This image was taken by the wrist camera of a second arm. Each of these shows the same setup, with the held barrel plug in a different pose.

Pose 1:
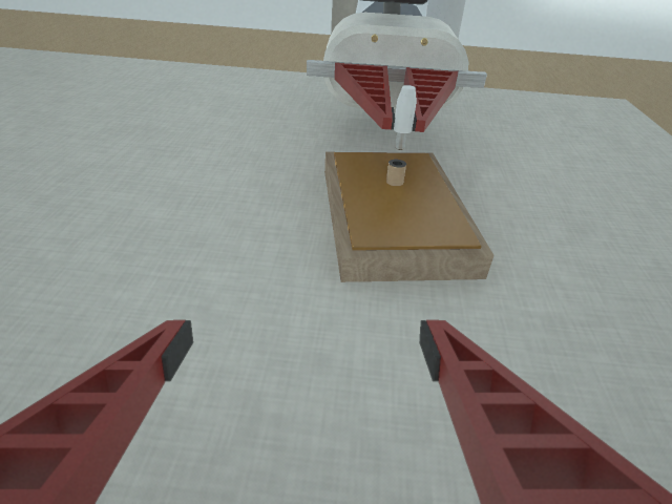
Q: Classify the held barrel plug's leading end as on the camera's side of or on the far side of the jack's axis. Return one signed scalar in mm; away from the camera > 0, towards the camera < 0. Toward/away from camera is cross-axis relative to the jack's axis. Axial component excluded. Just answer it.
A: 0.0
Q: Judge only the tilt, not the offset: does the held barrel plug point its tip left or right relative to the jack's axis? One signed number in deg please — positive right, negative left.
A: 0
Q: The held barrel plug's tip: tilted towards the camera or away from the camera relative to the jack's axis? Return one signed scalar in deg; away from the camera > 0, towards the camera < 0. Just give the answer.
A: 0
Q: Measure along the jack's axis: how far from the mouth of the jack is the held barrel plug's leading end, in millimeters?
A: 9.0 mm

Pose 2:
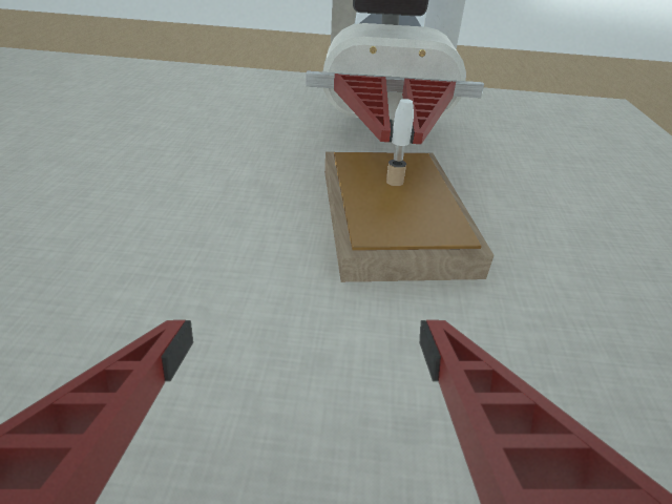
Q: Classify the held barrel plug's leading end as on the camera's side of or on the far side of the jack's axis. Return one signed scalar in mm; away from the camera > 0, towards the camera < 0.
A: 0.0
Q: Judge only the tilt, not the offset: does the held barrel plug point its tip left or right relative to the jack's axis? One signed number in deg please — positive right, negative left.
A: 0
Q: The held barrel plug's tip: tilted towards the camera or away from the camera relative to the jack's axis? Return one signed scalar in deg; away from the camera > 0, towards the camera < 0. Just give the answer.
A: 0
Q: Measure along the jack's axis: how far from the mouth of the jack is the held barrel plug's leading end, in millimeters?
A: 1.9 mm
